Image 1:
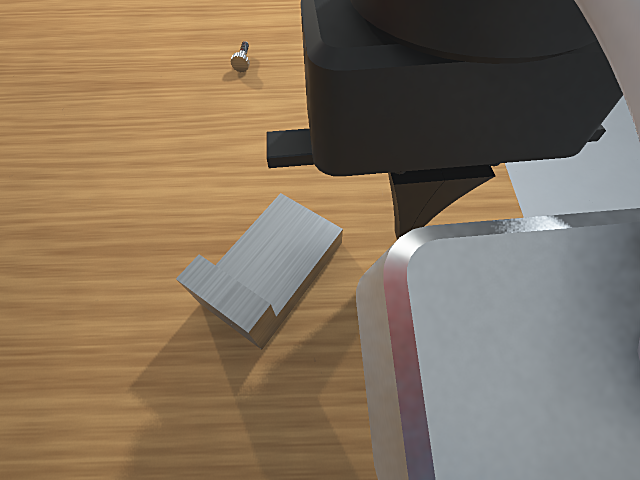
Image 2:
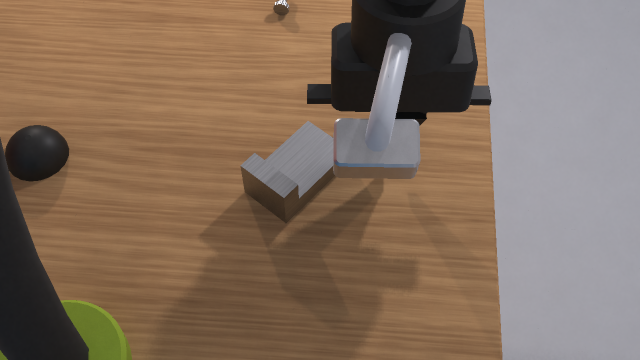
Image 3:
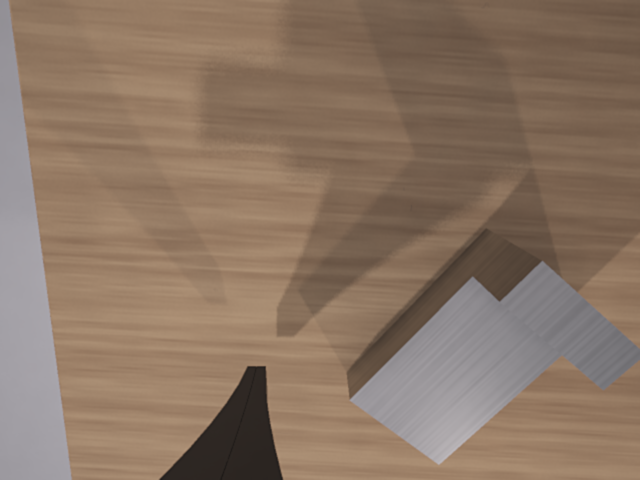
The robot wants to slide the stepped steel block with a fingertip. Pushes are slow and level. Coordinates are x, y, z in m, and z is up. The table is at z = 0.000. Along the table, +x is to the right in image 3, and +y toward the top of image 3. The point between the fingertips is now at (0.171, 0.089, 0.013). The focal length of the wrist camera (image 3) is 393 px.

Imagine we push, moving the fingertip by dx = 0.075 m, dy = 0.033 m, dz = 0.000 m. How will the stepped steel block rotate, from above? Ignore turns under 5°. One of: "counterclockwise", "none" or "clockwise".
clockwise

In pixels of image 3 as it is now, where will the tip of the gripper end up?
(481, 290)

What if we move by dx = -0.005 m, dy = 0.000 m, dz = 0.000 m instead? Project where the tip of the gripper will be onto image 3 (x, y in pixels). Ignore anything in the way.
(243, 376)

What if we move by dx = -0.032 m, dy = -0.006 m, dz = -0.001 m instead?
(169, 389)

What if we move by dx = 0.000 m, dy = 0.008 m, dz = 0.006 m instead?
(254, 367)
